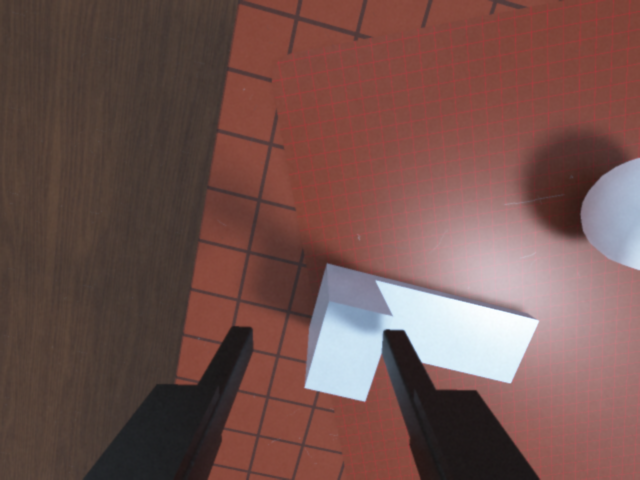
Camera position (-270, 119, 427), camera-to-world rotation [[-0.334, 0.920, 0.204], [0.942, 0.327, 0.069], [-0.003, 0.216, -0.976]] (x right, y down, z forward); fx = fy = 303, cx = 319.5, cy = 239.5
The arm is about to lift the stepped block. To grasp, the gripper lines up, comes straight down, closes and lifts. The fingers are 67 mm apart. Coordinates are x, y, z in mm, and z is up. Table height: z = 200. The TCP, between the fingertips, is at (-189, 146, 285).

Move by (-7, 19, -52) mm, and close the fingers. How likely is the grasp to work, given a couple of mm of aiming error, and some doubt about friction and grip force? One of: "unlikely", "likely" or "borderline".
likely

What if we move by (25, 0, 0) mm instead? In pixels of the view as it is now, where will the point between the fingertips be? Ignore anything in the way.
(302, 380)

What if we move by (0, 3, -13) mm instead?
(323, 329)

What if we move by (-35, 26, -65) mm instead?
(369, 260)

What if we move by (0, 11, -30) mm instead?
(335, 320)

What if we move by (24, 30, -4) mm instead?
(353, 389)

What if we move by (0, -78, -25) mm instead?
(192, 277)

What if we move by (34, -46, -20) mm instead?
(225, 348)

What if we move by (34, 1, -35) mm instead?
(302, 356)
